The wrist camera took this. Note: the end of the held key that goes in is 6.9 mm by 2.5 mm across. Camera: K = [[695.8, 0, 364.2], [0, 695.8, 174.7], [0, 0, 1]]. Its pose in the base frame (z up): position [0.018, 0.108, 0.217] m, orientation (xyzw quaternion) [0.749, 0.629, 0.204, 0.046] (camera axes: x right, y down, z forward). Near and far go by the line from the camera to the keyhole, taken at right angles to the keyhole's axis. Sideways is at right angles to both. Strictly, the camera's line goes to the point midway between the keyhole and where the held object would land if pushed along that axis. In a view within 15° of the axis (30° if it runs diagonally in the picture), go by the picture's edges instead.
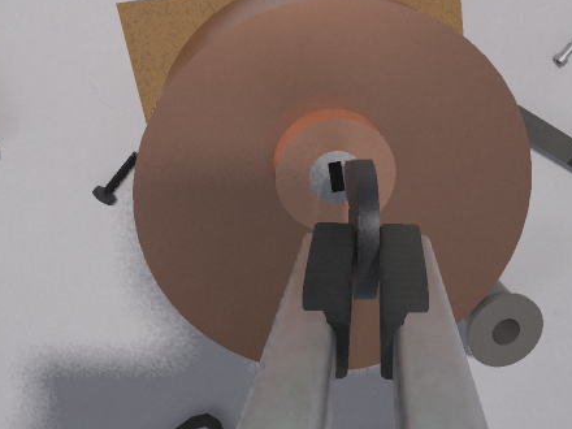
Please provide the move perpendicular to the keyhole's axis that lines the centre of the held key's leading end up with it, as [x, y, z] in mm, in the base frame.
[3.7, -2.4, -0.2]

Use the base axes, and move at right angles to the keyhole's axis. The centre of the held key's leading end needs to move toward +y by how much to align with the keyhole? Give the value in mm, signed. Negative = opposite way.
-2.4

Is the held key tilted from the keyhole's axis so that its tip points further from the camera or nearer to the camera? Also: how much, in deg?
Further, 6°

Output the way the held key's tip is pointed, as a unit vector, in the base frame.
[0.08, 0.16, -0.98]

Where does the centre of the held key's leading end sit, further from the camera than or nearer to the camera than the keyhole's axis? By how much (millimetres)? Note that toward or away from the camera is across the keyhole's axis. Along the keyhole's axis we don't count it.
Nearer, 2.9 mm

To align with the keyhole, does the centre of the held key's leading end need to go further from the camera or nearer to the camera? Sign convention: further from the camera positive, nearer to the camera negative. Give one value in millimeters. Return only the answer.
2.9

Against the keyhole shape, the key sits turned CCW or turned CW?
CW

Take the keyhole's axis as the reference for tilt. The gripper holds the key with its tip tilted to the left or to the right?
The tip is tilted to the right.

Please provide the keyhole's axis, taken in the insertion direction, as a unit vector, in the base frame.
[0.00, 0.07, -1.00]

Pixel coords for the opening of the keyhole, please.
(336, 176)

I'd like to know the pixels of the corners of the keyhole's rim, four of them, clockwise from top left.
(327, 163), (340, 160), (345, 190), (332, 192)

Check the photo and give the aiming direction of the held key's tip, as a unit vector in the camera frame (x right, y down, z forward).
[-0.08, -0.27, 0.96]

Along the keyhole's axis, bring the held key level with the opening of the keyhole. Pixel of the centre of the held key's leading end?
(344, 160)

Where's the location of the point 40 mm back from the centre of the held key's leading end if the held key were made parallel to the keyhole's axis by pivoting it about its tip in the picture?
(386, 250)
